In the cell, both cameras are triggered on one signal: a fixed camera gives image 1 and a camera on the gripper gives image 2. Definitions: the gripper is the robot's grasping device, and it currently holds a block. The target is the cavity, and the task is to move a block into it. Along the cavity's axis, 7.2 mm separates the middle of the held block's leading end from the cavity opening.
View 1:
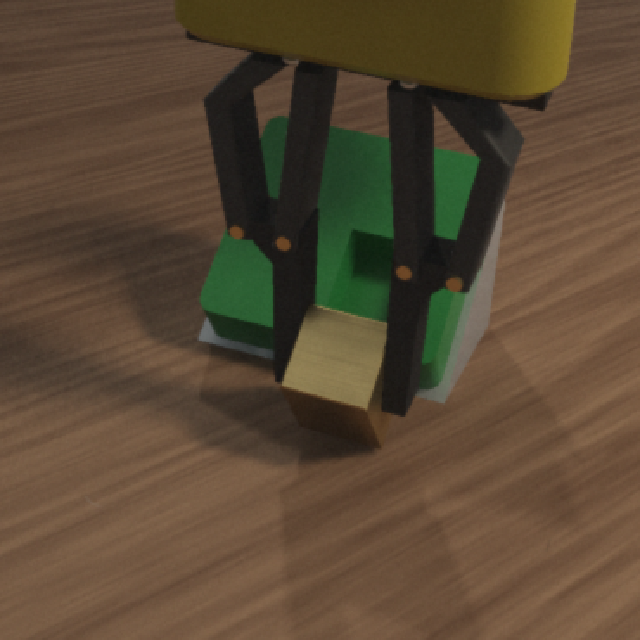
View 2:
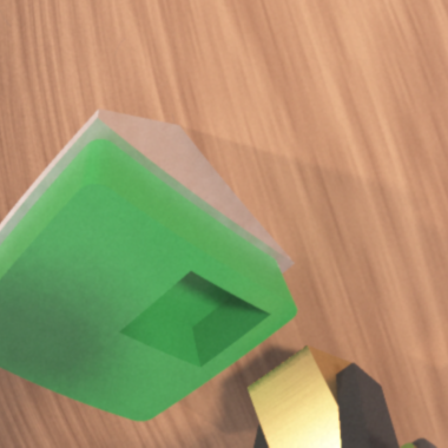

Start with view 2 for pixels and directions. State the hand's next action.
Shift the block 0.0275 m to the left and 0.0343 m nearer to the camera. Then push it straight in.
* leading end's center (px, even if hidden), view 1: (353, 397)
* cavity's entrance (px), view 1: (384, 282)
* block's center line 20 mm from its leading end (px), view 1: (344, 376)
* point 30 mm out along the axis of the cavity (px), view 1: (374, 242)
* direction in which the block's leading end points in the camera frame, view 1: [0.16, 0.56, 0.82]
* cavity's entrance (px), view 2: (195, 325)
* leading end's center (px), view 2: (300, 374)
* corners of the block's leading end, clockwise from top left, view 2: (248, 385), (306, 345), (349, 361), (295, 398)
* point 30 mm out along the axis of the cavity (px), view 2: (215, 408)
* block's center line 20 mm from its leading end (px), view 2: (322, 420)
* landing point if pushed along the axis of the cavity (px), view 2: (294, 359)
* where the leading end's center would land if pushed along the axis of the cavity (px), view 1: (356, 405)
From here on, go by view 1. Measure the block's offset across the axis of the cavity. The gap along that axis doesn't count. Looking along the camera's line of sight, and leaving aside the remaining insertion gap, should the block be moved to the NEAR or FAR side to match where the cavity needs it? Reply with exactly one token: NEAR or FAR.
FAR
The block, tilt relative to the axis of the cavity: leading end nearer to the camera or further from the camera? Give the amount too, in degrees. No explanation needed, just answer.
2° further
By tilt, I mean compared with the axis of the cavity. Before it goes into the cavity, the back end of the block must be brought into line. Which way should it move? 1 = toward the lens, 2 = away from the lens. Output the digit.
2
